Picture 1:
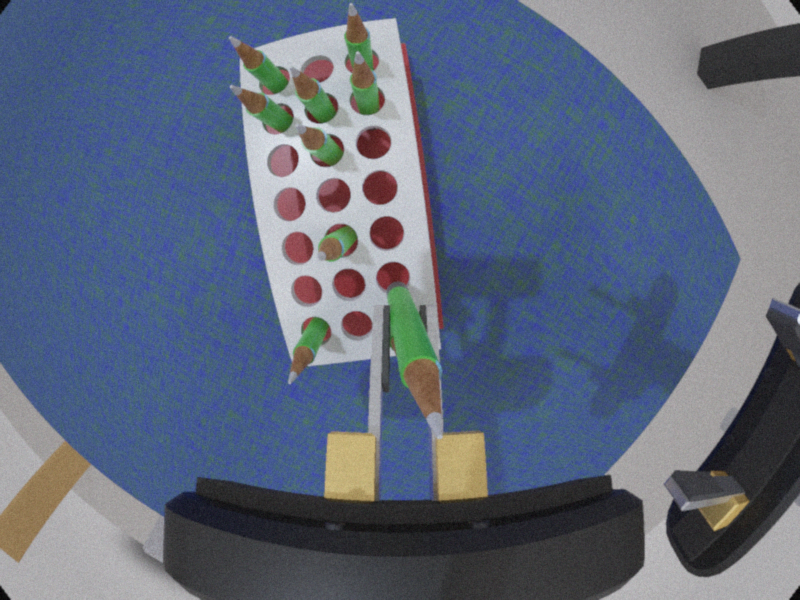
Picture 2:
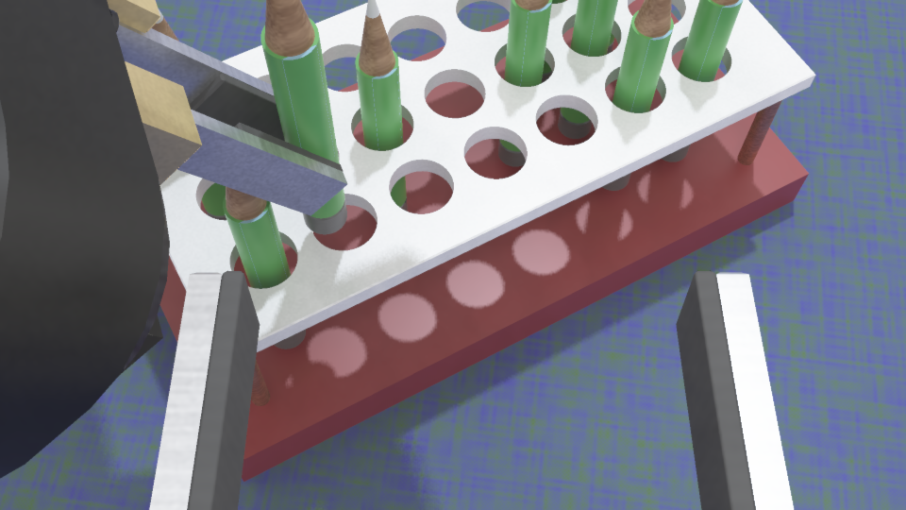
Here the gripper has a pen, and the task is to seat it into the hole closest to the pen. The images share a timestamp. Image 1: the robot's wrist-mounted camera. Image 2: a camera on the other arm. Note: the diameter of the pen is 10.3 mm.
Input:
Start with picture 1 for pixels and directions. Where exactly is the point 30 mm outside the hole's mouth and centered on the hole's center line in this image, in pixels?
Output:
(394, 297)
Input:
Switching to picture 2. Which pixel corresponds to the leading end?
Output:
(325, 217)
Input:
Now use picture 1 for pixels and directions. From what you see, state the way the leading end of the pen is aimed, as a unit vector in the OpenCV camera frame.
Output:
[-0.09, -0.32, 0.94]
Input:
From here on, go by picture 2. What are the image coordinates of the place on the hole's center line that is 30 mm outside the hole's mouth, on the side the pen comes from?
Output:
(332, 152)
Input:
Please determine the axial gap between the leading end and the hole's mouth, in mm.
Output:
8
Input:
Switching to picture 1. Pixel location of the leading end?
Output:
(397, 292)
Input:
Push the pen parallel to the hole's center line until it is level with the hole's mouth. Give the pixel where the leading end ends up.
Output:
(396, 287)
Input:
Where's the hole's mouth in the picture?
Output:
(393, 278)
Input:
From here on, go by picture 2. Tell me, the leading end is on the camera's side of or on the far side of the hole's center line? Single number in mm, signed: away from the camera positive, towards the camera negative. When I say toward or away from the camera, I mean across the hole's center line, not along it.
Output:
-2
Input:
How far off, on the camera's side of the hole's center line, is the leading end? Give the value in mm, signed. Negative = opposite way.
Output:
+2
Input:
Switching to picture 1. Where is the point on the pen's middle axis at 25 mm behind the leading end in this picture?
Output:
(403, 311)
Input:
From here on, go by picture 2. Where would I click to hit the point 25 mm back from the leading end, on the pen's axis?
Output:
(315, 163)
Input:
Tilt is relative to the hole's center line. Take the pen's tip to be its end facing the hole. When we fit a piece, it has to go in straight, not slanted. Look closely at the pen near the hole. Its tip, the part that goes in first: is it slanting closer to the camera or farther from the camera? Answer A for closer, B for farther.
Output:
B
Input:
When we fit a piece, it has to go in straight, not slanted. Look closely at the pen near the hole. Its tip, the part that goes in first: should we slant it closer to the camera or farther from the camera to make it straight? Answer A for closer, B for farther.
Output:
A
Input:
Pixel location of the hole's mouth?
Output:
(344, 221)
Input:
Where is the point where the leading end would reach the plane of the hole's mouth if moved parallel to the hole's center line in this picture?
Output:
(329, 233)
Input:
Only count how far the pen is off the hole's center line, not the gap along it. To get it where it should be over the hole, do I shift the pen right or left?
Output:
right
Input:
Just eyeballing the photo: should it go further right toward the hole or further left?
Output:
It should go further right.
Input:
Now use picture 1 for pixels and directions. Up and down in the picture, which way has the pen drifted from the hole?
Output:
Down
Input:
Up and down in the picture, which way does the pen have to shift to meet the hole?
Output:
Up
